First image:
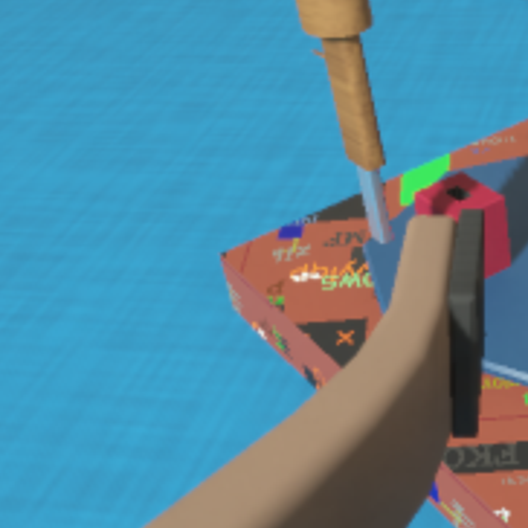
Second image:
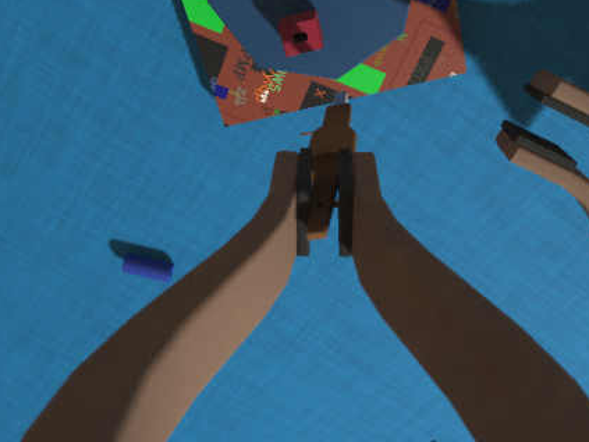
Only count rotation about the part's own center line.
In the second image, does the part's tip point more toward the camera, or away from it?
Away

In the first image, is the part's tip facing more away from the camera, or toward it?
Away
